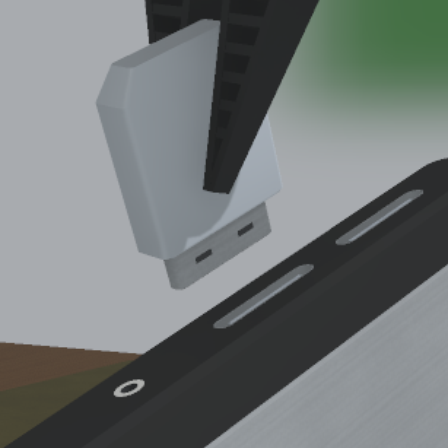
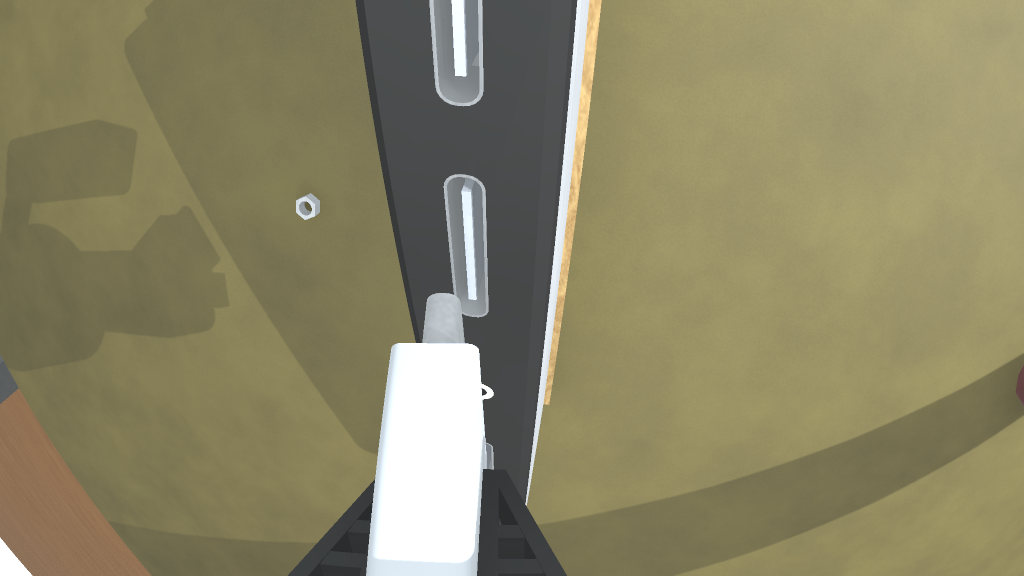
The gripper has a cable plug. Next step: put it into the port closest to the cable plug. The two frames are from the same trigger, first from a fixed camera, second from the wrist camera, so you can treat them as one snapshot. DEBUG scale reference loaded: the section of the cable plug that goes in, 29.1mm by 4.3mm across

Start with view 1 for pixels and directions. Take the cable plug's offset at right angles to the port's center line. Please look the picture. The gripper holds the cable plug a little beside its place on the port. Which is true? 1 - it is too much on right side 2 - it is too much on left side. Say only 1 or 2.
2
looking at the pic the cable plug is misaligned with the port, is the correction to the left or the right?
to the right
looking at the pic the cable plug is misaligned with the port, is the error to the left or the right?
to the left
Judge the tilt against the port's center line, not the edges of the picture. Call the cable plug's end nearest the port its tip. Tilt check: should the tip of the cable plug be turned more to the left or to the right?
right
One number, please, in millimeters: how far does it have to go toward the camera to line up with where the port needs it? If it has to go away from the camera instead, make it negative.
-4.3 mm
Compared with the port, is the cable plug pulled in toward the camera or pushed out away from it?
Pulled in
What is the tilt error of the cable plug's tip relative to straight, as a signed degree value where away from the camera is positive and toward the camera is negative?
+8°
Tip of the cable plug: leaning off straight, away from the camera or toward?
Away
